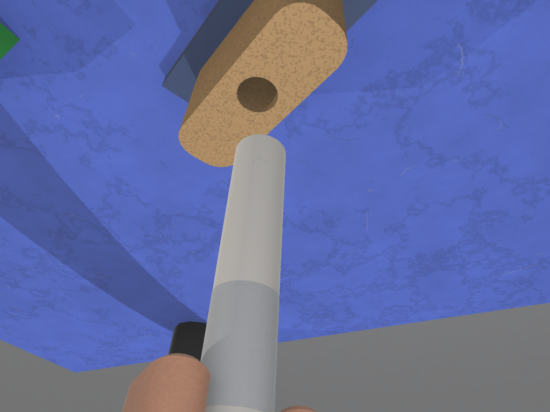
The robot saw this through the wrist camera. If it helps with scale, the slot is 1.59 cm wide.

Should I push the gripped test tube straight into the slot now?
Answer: No. Move the gripped test tube 3.8 mm left and 7.9 mm farther from the camera. Then guide it straight in.
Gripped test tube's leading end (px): x=260, y=151
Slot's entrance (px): x=257, y=95
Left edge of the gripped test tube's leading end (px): x=238, y=148
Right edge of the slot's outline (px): x=277, y=98
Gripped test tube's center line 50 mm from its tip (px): x=245, y=301
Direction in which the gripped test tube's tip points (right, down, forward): [0.05, -0.75, 0.65]
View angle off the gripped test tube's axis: 42.1°
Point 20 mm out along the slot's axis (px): x=252, y=127
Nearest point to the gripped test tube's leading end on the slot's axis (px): x=246, y=168
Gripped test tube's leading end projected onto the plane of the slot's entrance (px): x=269, y=78
